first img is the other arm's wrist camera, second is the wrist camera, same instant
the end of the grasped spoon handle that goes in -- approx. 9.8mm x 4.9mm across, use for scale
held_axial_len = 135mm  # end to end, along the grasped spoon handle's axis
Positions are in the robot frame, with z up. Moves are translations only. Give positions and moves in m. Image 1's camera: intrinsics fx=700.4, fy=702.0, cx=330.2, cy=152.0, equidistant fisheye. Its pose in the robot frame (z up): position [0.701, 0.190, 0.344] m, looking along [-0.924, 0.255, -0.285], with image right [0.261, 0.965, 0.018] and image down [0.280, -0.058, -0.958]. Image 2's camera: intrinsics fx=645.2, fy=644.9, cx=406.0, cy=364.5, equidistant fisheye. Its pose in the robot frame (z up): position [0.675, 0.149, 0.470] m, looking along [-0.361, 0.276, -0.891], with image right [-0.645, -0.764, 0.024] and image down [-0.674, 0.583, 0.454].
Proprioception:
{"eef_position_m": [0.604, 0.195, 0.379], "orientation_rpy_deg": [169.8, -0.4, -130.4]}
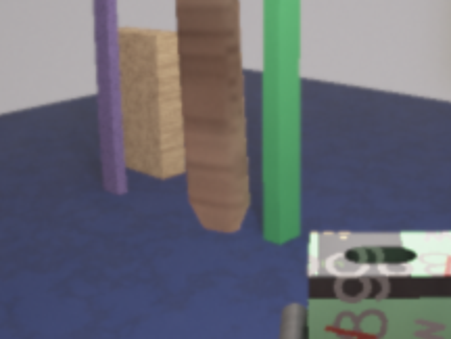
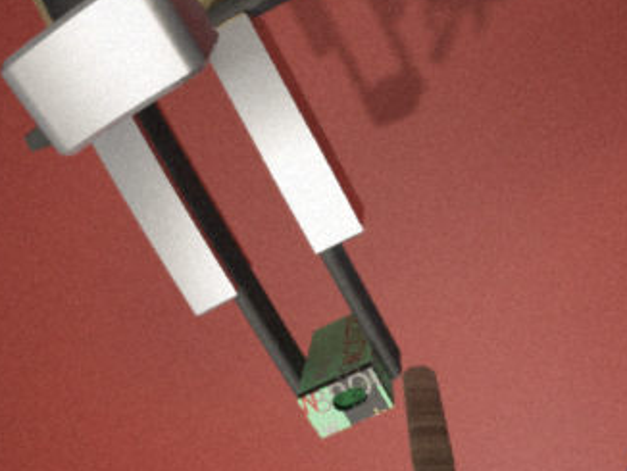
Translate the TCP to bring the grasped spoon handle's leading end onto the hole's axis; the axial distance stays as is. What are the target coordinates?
[0.608, 0.219, 0.379]
